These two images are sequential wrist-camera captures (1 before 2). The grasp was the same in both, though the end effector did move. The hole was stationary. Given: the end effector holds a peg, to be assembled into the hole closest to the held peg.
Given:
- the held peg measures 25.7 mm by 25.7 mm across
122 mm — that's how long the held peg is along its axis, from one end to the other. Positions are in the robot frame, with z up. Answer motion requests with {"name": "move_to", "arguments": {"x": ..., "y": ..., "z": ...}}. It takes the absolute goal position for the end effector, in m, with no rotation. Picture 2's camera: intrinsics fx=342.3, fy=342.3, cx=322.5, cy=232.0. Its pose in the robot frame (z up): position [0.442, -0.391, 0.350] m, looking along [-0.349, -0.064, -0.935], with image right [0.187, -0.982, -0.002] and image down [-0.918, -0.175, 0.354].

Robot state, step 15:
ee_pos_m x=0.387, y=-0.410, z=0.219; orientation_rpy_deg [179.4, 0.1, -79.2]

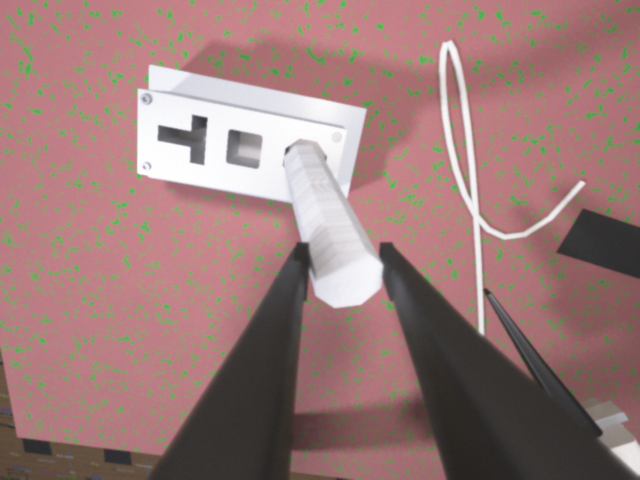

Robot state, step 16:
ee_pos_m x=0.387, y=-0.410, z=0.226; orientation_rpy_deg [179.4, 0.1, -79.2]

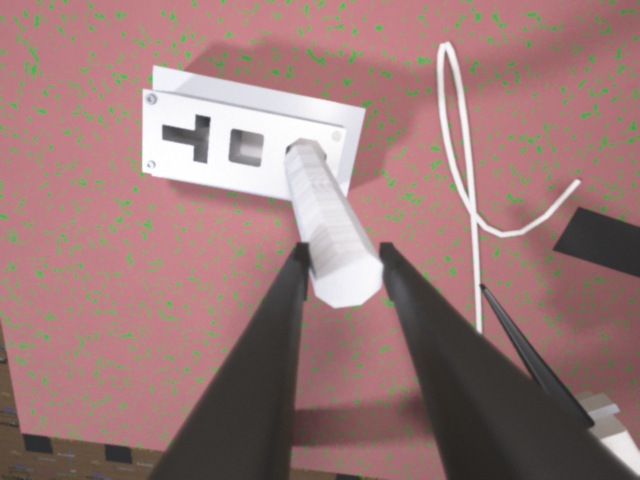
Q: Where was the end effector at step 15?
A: x=0.387, y=-0.410, z=0.219
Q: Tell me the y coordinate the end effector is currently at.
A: -0.410 m
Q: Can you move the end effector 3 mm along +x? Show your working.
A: Now at x=0.387, y=-0.410, z=0.226
Move by x=0.003, y=0.000, z=0.000
x: 0.387 + 0.003 = 0.390
y: -0.410 + 0.000 = -0.410
z: 0.226 + 0.000 = 0.226
Final answer: {"name": "move_to", "arguments": {"x": 0.390, "y": -0.410, "z": 0.226}}
